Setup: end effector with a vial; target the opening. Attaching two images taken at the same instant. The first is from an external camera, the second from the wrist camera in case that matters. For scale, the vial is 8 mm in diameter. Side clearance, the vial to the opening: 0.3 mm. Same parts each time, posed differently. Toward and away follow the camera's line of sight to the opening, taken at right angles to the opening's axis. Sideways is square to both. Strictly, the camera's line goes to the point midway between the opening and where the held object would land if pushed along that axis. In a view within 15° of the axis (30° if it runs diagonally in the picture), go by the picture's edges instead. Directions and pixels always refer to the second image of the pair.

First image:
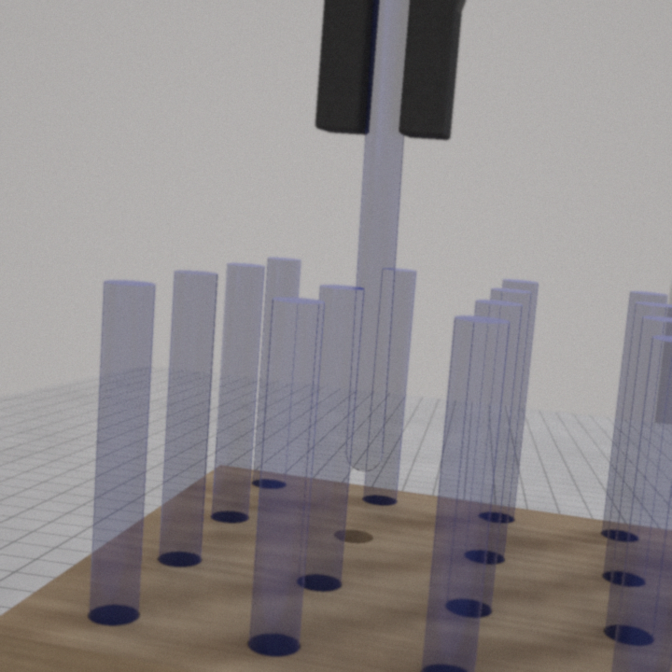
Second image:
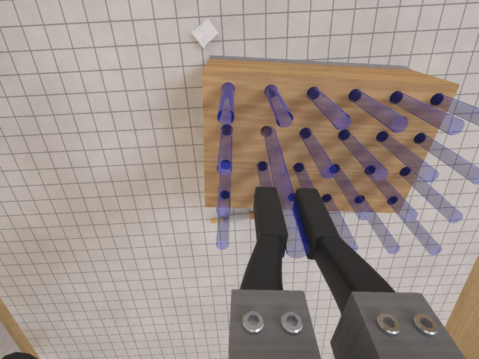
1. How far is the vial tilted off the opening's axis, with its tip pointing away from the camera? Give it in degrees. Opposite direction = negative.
-1.7
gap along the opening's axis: 12.8 mm

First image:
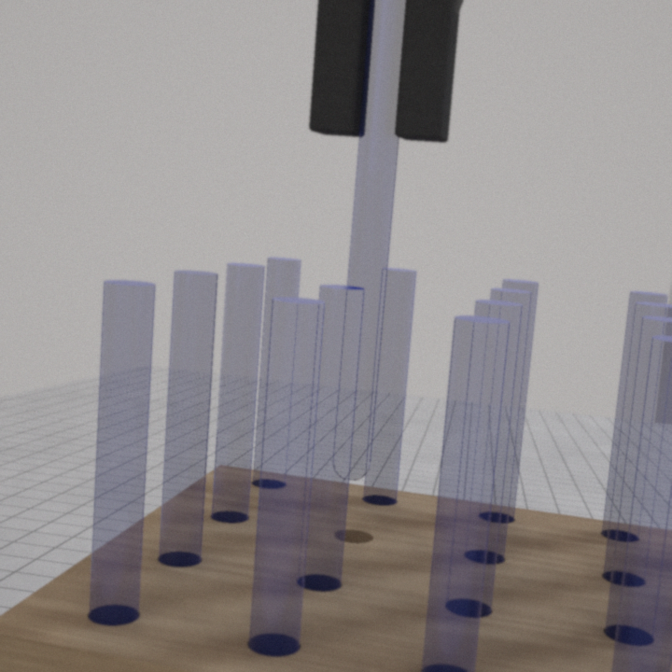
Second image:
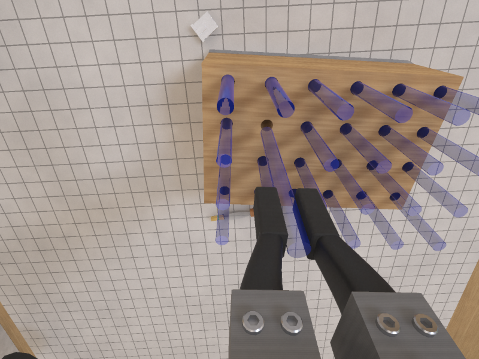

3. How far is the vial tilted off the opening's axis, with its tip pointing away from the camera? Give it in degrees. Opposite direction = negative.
-2.1
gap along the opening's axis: 12.0 mm

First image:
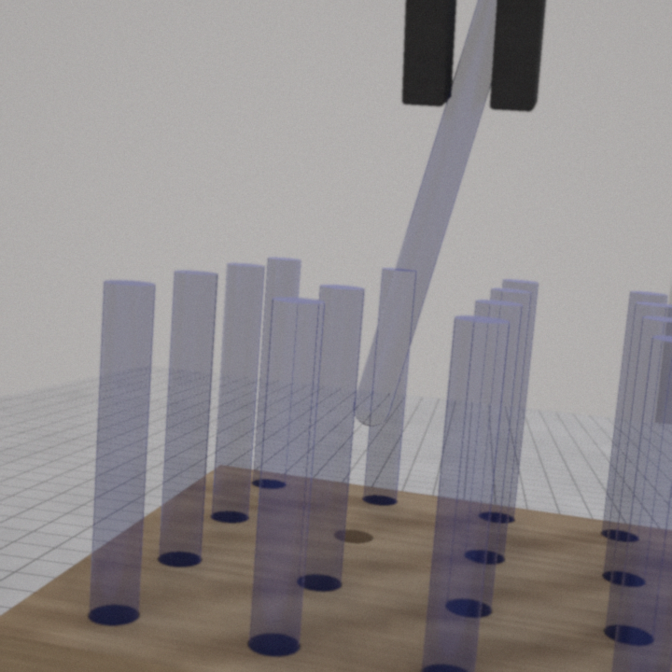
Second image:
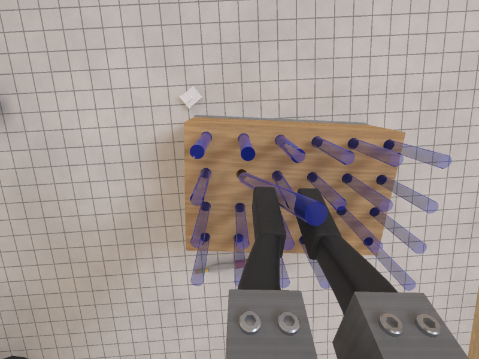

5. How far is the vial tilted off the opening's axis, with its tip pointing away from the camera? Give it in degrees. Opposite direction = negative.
8.2
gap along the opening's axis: 23.2 mm

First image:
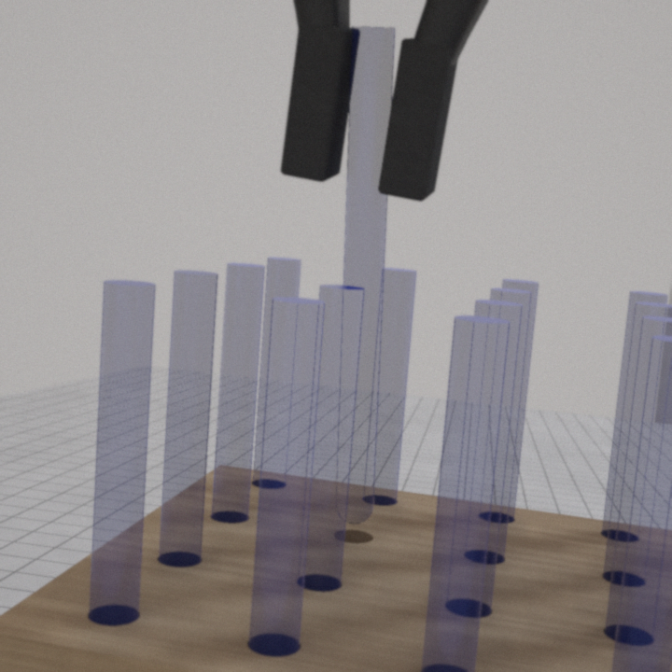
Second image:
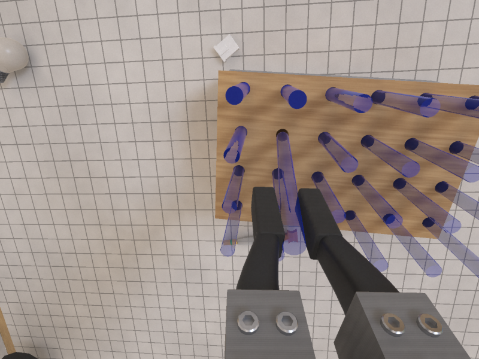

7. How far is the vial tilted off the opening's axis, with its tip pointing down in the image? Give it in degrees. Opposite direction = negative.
-8.8
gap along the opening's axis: 3.1 mm

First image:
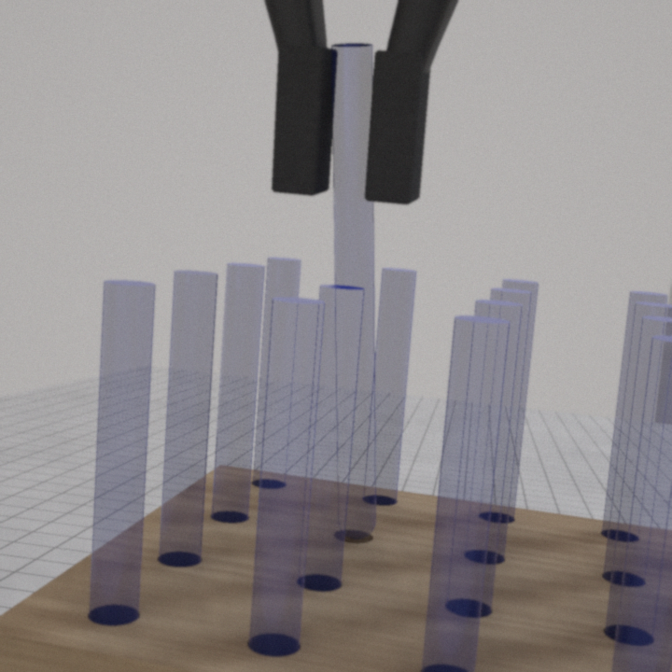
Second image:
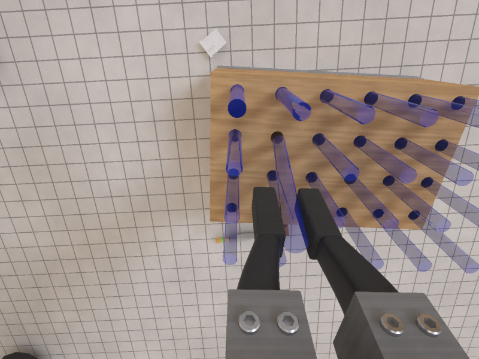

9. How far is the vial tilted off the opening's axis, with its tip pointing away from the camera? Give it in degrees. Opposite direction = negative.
-0.7
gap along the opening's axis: 0.2 mm

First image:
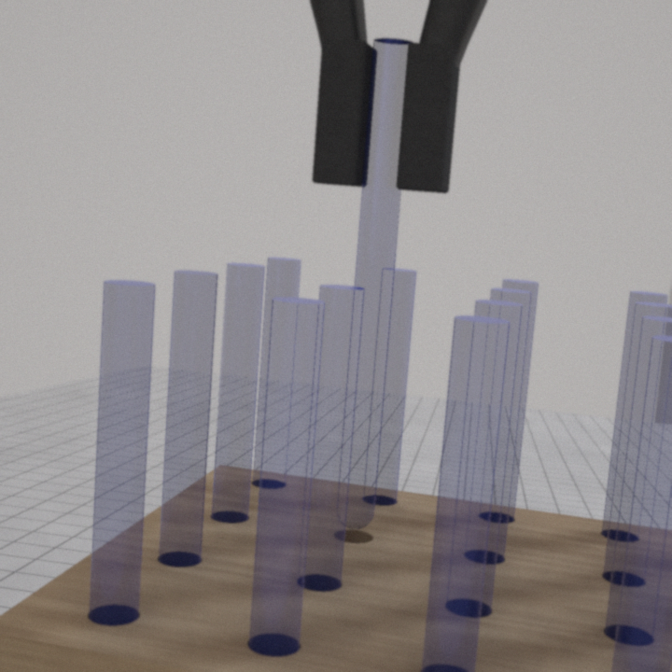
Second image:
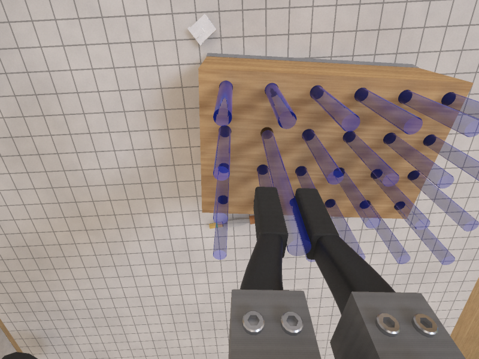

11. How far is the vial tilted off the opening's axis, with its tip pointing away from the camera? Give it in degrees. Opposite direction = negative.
0.0
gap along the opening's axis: 1.8 mm
